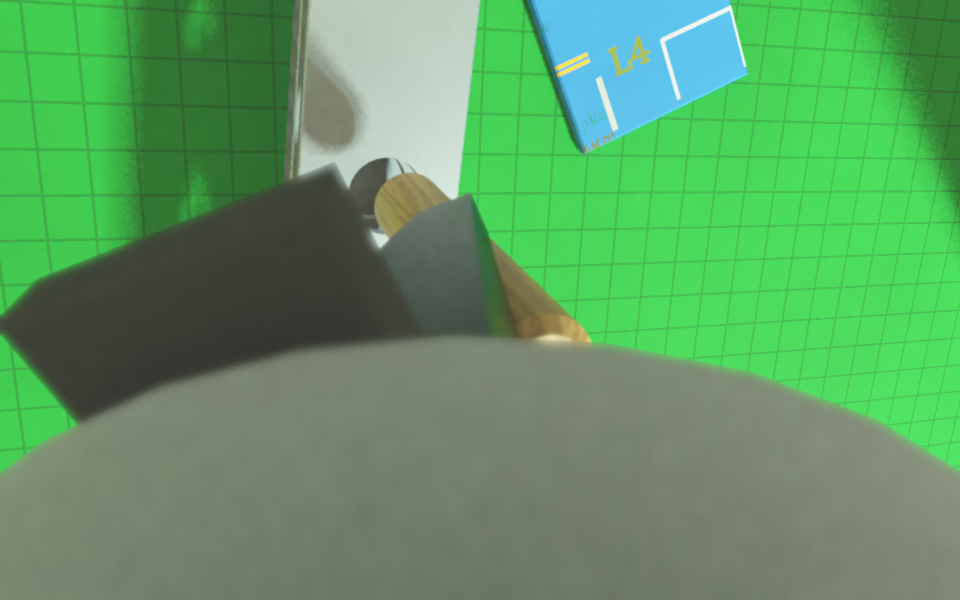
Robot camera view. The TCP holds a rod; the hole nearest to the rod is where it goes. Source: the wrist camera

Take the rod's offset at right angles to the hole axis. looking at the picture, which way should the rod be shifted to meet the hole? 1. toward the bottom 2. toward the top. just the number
1

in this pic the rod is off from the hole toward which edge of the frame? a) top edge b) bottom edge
a

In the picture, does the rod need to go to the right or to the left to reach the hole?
It needs to go to the left.

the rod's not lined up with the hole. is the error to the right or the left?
to the right

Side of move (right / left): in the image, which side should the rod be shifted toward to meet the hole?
Left

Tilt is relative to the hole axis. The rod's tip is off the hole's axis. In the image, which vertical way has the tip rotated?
Up

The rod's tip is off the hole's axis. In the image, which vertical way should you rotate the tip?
Down
